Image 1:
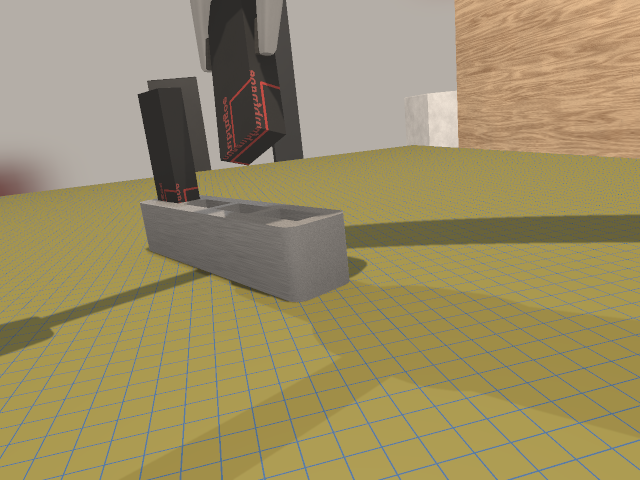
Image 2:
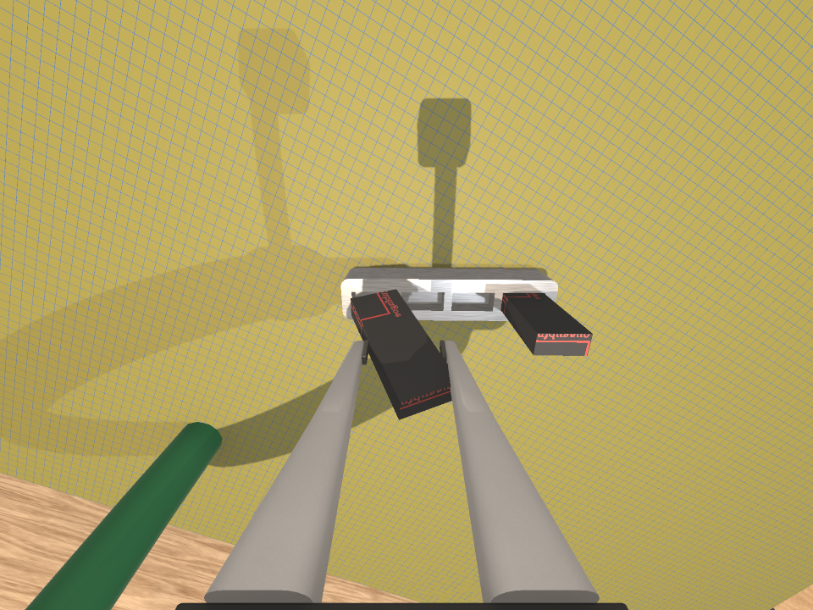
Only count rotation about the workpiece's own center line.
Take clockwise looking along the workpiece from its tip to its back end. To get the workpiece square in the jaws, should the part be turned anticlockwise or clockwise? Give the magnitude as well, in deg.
4° clockwise
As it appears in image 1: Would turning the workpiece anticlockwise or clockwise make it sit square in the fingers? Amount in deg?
4° clockwise
